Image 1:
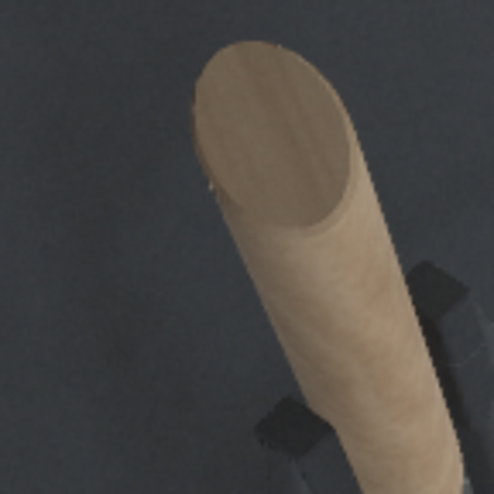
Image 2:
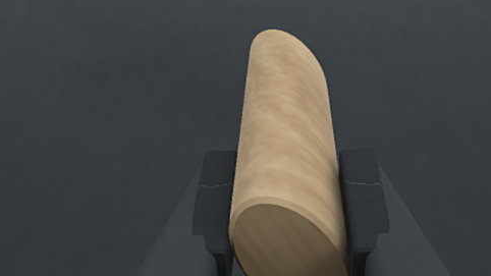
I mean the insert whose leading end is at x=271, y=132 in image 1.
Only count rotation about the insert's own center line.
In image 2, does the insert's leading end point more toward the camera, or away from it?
Away

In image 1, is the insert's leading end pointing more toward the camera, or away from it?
Toward

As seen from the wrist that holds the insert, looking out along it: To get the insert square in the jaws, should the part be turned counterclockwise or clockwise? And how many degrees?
27.4 degrees clockwise
